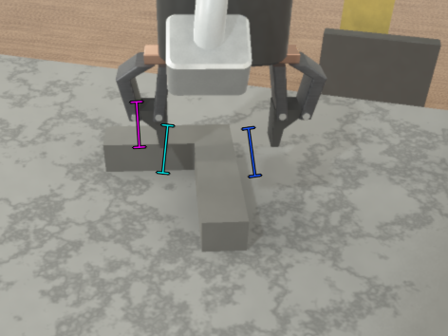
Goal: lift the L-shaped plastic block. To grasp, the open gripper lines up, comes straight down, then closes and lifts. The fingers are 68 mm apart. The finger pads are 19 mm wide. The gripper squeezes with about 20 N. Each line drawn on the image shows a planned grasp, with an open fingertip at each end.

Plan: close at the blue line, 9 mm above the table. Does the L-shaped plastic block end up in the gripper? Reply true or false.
false
